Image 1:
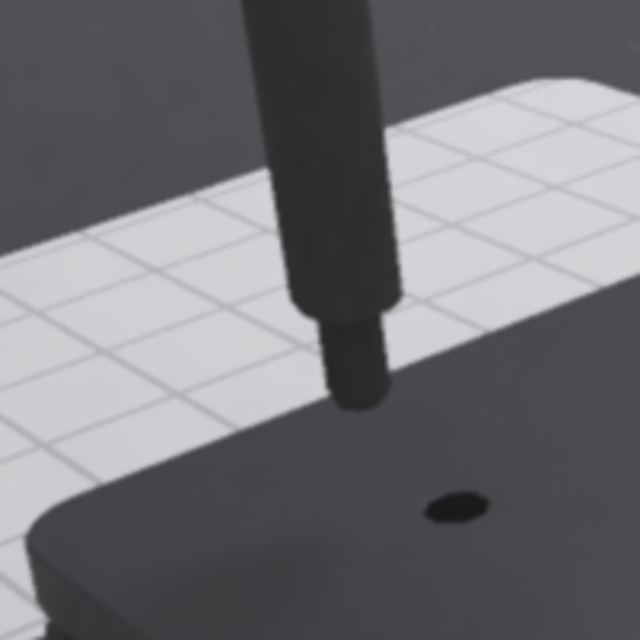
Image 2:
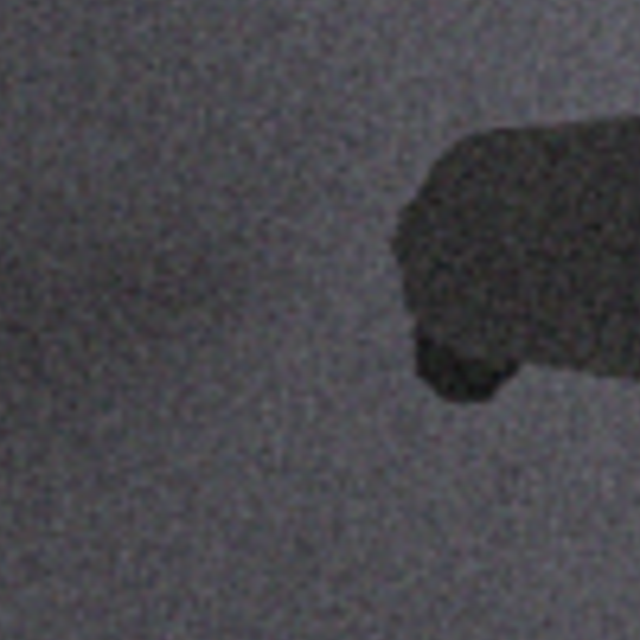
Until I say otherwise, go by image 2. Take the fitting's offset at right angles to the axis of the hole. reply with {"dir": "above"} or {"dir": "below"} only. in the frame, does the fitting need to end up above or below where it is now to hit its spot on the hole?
{"dir": "below"}
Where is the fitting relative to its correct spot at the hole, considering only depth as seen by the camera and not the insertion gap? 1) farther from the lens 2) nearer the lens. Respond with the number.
2
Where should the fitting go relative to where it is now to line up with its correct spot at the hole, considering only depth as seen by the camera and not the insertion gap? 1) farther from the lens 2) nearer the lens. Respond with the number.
1
